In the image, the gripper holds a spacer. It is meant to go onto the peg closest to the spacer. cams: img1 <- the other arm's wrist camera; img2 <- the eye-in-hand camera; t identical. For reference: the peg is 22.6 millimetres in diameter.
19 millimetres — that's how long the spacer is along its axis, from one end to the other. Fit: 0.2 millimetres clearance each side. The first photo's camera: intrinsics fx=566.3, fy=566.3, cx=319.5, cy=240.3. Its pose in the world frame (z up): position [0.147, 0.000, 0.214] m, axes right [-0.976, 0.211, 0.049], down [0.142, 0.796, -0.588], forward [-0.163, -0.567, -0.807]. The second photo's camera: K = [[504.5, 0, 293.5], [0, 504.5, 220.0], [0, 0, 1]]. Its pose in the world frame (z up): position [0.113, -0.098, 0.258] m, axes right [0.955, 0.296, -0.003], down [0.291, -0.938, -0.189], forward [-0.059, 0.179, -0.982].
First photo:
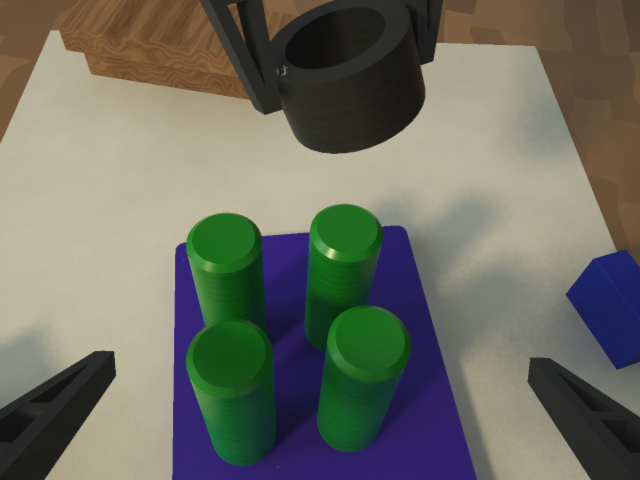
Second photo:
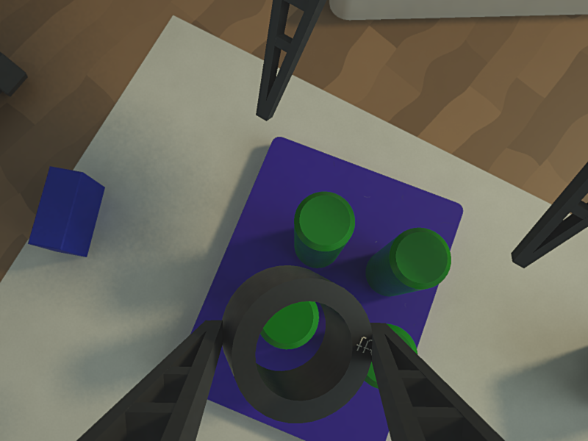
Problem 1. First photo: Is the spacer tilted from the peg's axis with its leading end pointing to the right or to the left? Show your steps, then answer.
Leading end at [357, 106]
10 mm back along its center line: [345, 72]
If it were straight, that would be at [361, 72]
The difference has a component of 15.8 px to the left
At about 4.35 px/mm, that's 15.8 / 4.35 = 3.6 mm
Its tail end leans asin(3.6 / 10) = 21° that way, so its leading end points to the right
Answer: Right
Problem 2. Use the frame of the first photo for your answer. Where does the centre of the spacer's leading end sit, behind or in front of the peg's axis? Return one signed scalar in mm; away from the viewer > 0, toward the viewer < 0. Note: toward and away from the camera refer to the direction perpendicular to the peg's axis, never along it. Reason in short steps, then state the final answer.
Leading end at [357, 106], peg at [347, 227]
Gap along the axis ≈ 45.0 mm
Pushed straight on, it lands at [342, 220]
Its miss has a component of 6.2 px away from the viewer
Scale that way ≈ 2.57 px/mm
Offset = 6.2 / 2.57 = 2.4 mm
Answer: +2.4
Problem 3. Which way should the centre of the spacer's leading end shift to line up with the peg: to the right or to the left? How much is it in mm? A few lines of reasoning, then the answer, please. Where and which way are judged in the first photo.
Leading end at [357, 106], peg at [347, 227]
Gap along the axis ≈ 45.0 mm
Pushed straight on, it lands at [342, 220]
Its miss has a component of 6.1 px to the left
Scale that way ≈ 3.27 px/mm
Offset = 6.1 / 3.27 = 1.9 mm
Answer: Right, 1.9 mm
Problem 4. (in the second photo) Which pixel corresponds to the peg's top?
[287, 316]
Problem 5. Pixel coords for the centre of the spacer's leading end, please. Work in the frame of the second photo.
[284, 328]
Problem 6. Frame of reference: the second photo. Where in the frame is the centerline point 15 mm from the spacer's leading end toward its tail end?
[300, 345]
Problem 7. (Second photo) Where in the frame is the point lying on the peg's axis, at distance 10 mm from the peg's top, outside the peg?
[286, 316]
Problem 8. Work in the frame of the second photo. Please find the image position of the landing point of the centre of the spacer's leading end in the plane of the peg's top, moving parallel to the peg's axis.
[287, 325]
